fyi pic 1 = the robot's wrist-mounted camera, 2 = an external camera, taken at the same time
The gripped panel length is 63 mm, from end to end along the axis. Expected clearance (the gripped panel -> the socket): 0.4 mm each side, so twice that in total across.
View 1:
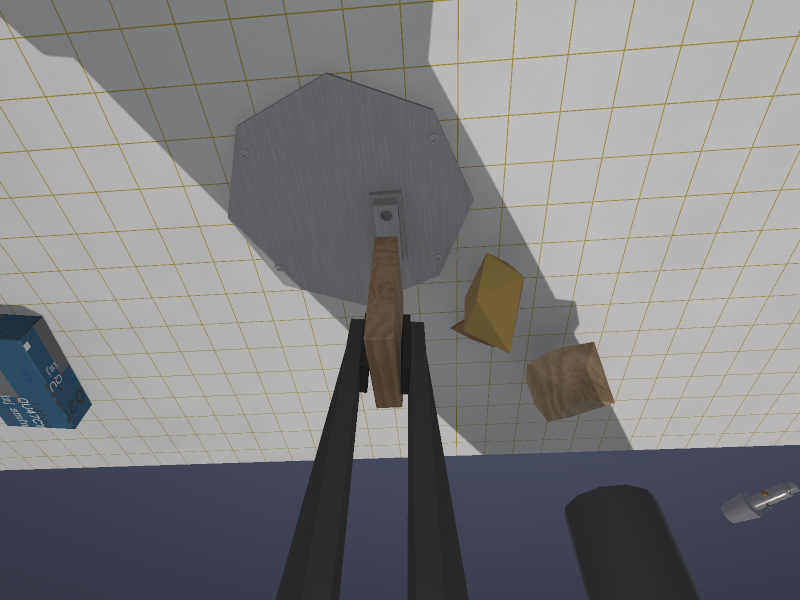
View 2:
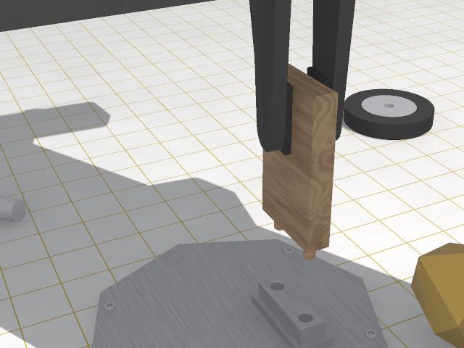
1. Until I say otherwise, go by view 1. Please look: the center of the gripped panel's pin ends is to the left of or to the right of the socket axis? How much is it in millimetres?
1.4 mm right

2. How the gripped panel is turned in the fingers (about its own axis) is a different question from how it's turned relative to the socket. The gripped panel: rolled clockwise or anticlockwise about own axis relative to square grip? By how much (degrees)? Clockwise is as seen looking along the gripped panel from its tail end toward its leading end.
8° anticlockwise

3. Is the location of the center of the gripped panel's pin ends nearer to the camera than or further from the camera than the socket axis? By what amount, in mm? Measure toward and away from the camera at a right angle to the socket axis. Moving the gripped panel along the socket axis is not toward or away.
2.4 mm nearer

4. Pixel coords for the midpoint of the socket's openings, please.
[388, 236]

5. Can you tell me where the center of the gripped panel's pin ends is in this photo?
[390, 261]

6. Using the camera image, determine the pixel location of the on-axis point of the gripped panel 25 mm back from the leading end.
[388, 299]

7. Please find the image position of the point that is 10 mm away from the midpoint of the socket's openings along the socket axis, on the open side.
[387, 248]

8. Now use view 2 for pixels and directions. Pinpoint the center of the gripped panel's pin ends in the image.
[293, 242]

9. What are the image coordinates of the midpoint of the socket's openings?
[291, 300]

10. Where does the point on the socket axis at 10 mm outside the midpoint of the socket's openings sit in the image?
[291, 279]

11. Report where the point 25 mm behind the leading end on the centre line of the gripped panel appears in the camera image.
[295, 181]

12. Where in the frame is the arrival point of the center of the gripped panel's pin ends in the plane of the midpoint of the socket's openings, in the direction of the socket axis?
[292, 295]

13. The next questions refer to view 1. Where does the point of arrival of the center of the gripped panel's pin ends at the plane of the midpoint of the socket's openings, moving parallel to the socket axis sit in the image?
[391, 231]

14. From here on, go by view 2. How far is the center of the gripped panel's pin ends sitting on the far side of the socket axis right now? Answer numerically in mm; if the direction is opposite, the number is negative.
2.8

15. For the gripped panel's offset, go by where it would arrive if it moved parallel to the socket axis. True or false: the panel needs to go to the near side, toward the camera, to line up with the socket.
True
